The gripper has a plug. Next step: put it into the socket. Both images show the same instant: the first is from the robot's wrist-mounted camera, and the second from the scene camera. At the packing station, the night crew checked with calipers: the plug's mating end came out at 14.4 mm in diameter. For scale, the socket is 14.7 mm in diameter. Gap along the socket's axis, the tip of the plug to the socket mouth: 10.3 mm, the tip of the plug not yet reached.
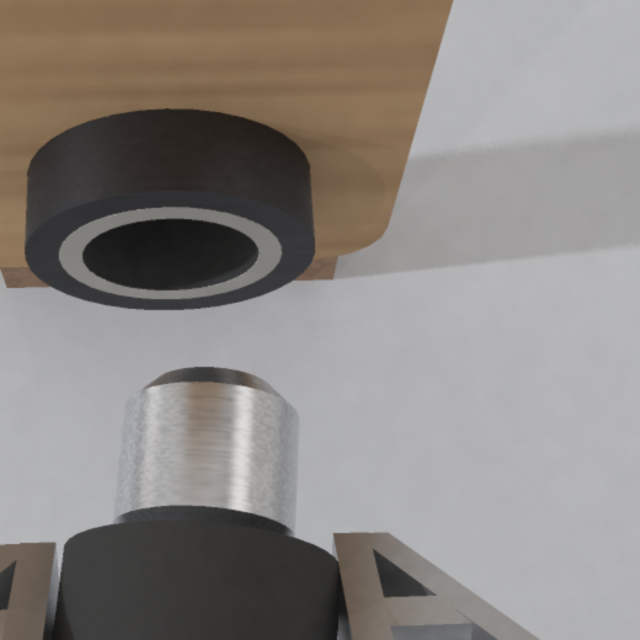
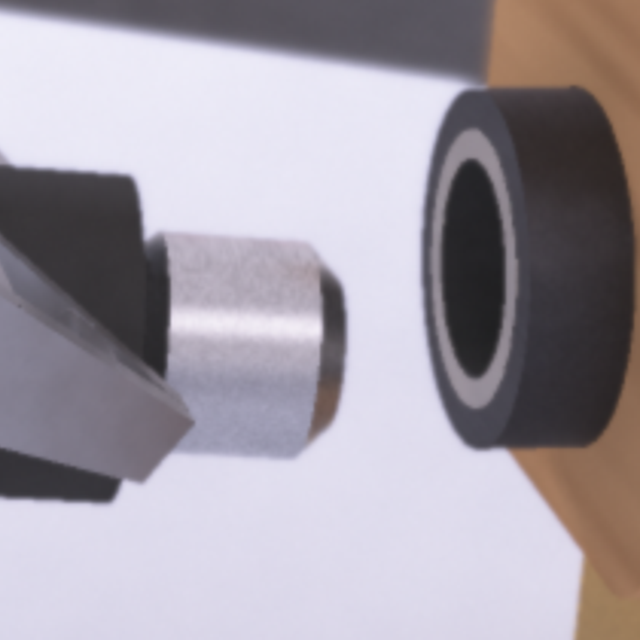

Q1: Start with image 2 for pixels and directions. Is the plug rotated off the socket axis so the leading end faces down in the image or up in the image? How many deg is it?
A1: 4.9 deg down
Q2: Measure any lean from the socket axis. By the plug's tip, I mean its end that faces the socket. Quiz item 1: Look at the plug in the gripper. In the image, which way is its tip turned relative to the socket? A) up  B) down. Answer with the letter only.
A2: B
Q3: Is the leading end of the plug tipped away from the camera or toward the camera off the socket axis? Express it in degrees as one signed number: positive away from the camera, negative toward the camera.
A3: -4.1
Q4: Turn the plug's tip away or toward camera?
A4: away
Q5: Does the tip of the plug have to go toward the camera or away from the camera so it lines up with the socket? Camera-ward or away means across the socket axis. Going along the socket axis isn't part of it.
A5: Away
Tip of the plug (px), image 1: (213, 390)
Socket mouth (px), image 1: (170, 256)
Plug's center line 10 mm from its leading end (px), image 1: (205, 509)
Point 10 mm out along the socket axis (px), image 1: (172, 370)
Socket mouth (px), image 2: (473, 268)
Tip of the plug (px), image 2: (331, 352)
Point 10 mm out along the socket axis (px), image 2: (327, 271)
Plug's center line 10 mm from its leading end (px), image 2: (179, 343)
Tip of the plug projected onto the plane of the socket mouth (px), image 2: (481, 349)
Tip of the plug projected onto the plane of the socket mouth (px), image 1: (210, 276)
